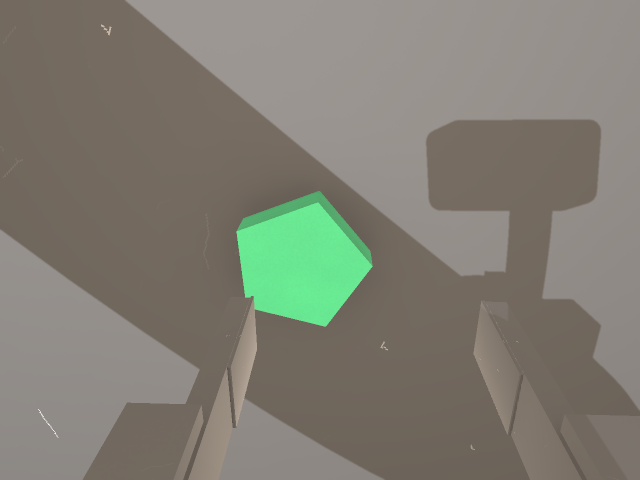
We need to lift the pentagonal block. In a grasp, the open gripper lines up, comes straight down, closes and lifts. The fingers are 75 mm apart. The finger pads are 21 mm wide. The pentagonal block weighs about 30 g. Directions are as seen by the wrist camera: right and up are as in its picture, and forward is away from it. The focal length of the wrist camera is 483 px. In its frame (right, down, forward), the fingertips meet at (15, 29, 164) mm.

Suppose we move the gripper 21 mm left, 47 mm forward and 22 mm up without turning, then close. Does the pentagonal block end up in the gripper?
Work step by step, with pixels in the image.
Open fingertips: (222, 255) and (393, 257)
Their height above the table: 5 mm
Way in: clear.
The fingers overlap it by 10 mm from their tips.
Width at the pads: 55 mm
Once gripped, the pads press on it head-on.
Weight: about 30 g
Center of mass: (301, 260), 2 mm horizontally from the middle of where it's gripped
The pads can hold that.
Answer: Yes

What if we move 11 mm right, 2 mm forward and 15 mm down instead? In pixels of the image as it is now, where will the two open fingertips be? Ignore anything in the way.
(288, 365) and (507, 370)
